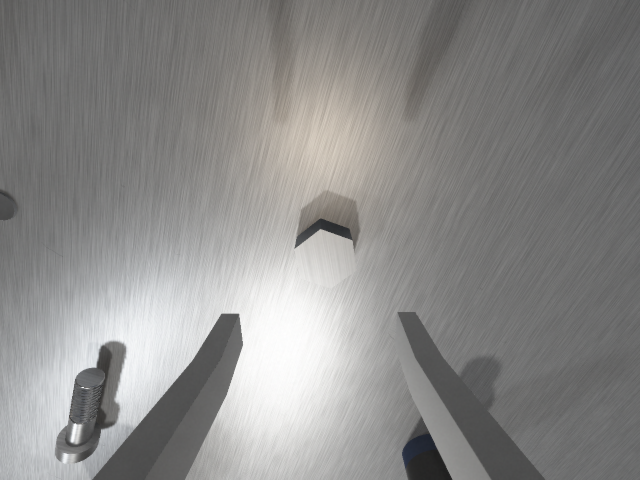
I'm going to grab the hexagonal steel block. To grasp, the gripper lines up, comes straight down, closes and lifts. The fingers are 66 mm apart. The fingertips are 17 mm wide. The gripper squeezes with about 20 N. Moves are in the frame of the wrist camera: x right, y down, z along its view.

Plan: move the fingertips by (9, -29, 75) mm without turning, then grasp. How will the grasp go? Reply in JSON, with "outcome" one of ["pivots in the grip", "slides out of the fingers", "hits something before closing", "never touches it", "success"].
{"outcome": "success"}

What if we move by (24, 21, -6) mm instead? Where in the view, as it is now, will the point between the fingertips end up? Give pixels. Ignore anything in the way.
(376, 385)

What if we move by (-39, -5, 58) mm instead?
(254, 294)

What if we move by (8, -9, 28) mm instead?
(334, 296)

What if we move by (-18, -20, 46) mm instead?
(286, 270)

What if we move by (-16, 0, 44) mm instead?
(291, 306)

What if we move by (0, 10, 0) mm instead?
(318, 353)

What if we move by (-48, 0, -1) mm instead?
(205, 329)

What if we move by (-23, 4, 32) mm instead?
(275, 318)
